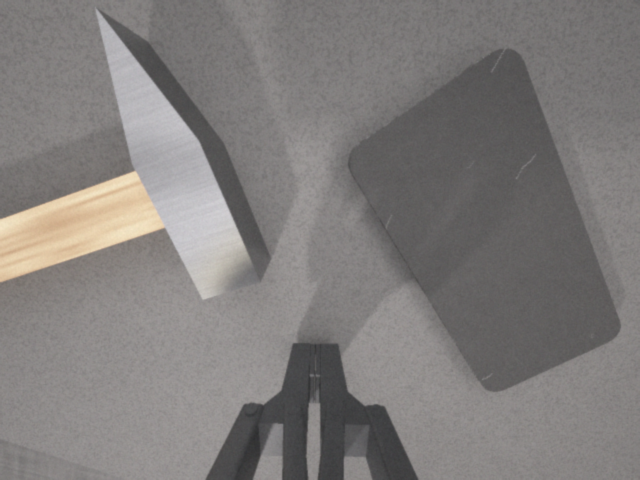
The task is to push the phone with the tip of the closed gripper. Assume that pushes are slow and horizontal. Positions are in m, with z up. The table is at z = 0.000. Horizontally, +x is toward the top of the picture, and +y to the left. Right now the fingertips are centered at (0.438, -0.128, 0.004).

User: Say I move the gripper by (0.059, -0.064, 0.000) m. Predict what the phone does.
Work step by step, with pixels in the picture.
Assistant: The push goes from (315, 356) to (460, 245).
In the picture, it goes mostly right.
The center of mass is at (493, 252).
The push's line passes above the center of mass.
Pushing right, above the center of mass, turns it clockwise.
Answer: It slides, and turns clockwise by about 20° (seen from above).
